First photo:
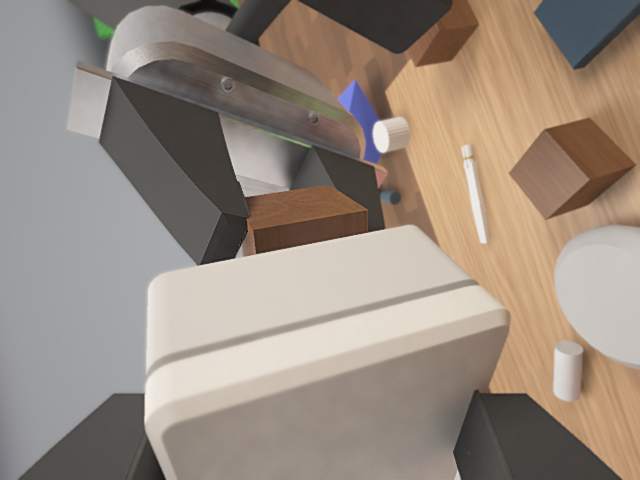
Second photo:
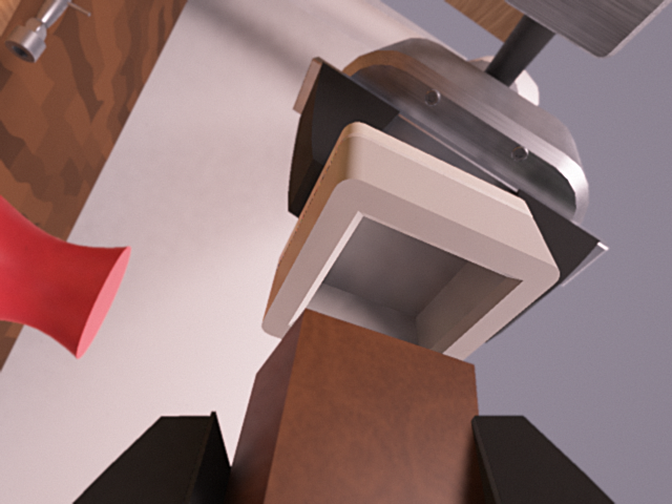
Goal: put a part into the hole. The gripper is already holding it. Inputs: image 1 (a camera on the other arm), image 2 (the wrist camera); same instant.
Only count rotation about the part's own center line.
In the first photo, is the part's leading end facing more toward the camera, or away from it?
toward

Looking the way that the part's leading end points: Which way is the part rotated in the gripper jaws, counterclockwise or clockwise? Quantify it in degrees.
clockwise, 24 deg

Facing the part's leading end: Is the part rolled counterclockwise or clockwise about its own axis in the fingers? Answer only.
counterclockwise

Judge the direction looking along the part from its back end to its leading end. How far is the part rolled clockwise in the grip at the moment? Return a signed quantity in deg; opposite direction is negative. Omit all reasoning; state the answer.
24

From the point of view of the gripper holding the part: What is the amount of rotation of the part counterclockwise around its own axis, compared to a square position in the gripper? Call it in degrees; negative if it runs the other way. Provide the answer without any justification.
-24
